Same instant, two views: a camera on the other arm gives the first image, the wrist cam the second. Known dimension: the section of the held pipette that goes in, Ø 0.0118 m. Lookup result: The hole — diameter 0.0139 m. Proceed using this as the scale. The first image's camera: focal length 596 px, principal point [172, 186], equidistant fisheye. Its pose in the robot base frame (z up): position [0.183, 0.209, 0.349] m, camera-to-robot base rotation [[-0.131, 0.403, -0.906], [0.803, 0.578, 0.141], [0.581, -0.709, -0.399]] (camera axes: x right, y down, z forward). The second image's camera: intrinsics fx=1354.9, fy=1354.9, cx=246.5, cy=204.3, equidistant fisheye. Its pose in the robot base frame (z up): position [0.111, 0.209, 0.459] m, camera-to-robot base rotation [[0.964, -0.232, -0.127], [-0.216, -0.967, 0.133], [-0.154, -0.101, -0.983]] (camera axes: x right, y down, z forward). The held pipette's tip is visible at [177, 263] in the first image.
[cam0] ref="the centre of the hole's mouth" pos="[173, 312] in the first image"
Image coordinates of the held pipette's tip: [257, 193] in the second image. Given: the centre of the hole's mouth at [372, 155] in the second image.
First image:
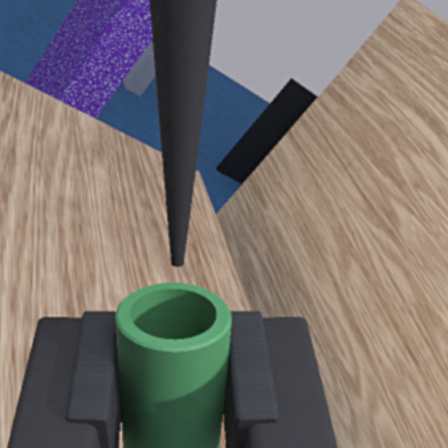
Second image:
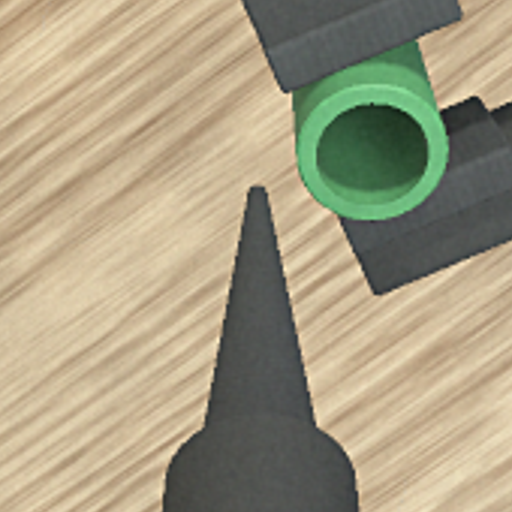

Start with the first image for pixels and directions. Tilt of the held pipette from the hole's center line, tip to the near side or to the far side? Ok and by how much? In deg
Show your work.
If it were straight, the held pipette would be seen about 59° from end-on
It's seen about 58° from end-on
Its tail end leans 59 - 58 = 1° to the near side, so its tip points to the far side
=> far side, 1°

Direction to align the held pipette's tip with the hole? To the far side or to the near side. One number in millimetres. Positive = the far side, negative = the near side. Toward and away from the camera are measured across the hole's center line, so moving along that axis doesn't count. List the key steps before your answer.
The first image: tip at [177, 263], hole at [173, 312]
The second image: tip at [257, 193], hole at [372, 155]
Let g be the gap along the axis, d the offset away from the first image's camera, and s the offset to the right in the first image
s ≈ 0.5 mm
In the first image it looks 8.9 mm out along the axis: 0.81 g + 0.59 d = 8.9
In the second image it looks -14.7 mm across the axis (right is positive): -0.98 d - 0.18 s = -14.7
Solving: g = 0.1 mm, d = 14.9 mm
=> -14.9

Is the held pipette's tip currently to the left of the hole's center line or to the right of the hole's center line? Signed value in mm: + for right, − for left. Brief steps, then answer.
Tip at [177, 263], hole at [173, 312]
Gap along the axis ≈ 0.2 mm
Pushed straight in, it lands at [177, 264]
Its miss has a component of 2.8 px right
Scale that way ≈ 5.88 px/mm
Offset = 2.8 / 5.88 = 0.5 mm
=> 0.5
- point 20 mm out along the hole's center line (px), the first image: [175, 199]
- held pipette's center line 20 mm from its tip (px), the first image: [179, 160]
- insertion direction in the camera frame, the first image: [-0.01, 0.91, 0.41]
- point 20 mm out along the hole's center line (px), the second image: [387, 236]
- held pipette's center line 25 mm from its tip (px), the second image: [258, 302]
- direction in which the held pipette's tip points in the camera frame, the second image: [0.00, -0.47, 0.88]
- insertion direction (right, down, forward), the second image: [0.00, -0.47, 0.88]
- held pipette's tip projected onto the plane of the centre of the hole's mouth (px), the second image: [257, 192]

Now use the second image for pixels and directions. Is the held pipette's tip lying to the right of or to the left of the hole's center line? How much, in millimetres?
left, 14.4 mm
